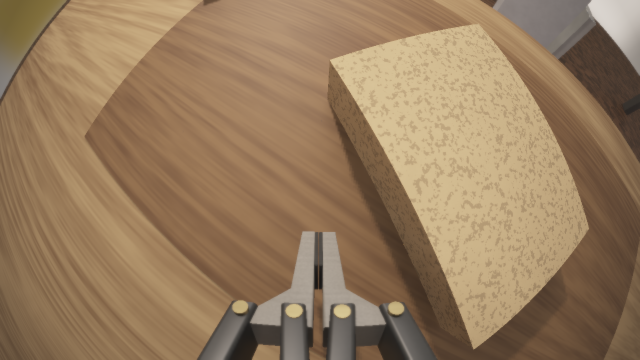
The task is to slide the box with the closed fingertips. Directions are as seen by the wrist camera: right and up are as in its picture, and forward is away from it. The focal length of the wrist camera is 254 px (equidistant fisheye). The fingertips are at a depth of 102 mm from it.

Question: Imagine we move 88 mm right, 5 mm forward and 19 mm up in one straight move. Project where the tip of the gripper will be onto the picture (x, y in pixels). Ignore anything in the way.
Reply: (494, 195)

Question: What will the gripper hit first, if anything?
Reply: The box
